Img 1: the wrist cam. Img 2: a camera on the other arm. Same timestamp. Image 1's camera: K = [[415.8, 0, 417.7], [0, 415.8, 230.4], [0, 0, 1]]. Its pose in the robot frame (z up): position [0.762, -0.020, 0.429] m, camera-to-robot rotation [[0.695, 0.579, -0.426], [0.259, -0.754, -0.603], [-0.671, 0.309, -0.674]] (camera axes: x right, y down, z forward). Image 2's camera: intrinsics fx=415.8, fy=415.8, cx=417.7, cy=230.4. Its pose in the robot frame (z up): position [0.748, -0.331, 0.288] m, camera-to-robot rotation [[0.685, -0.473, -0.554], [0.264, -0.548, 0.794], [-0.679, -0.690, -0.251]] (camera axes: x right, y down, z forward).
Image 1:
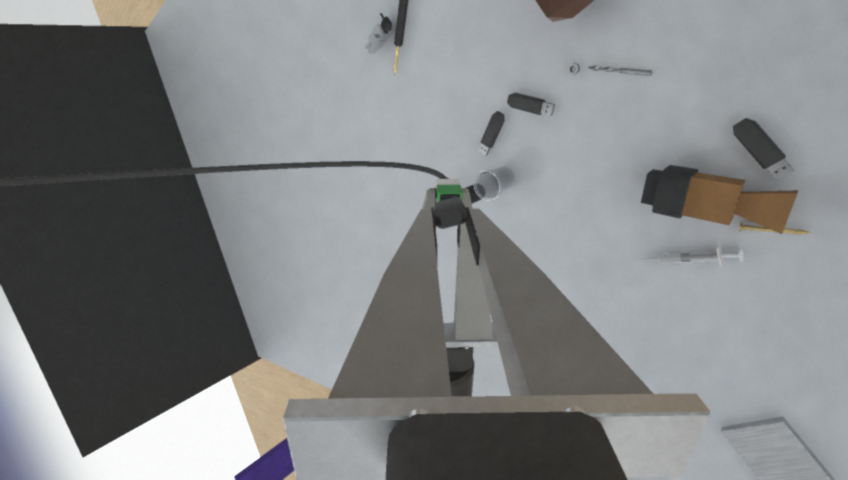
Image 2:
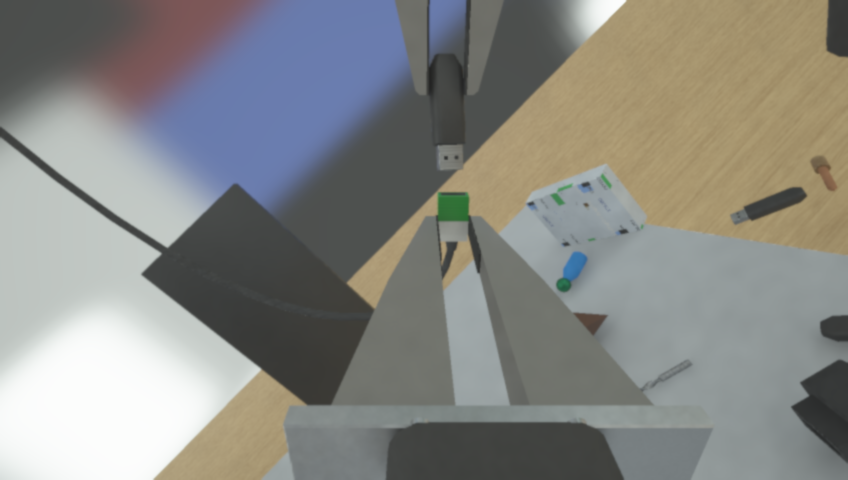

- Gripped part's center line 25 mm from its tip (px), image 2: [447, 117]
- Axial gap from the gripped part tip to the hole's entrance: 12 mm
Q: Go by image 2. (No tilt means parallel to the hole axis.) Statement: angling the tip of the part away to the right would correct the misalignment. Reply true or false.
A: false
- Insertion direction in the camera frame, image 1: [-0.01, -0.45, 0.89]
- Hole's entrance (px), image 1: [450, 197]
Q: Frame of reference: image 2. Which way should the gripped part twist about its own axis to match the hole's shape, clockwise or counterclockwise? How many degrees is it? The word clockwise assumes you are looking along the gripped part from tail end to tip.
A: 15 deg clockwise
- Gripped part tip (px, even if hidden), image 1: [448, 205]
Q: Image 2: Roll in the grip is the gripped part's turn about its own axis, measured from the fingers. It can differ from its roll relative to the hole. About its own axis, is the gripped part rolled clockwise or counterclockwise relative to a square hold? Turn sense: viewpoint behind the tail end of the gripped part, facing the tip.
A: Counterclockwise
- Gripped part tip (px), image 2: [450, 170]
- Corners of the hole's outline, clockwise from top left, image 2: [440, 192], [465, 192], [466, 195], [441, 195]
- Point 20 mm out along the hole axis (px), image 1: [452, 211]
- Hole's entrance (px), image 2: [453, 194]
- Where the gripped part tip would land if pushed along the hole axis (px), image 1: [447, 197]
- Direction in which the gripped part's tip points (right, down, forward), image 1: [0.05, -0.17, 0.98]
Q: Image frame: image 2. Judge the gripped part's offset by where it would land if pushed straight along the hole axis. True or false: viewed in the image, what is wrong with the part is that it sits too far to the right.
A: False
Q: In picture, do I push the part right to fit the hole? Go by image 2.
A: Yes
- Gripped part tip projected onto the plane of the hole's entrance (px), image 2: [449, 193]
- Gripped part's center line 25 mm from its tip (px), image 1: [449, 210]
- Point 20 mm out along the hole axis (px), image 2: [454, 153]
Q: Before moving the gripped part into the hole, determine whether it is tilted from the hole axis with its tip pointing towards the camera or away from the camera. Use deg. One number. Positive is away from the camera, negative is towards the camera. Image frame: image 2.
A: -16
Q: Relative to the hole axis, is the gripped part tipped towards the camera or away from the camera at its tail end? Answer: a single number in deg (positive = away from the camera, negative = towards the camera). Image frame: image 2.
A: 16
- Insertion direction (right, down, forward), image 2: [0.00, 0.92, 0.38]
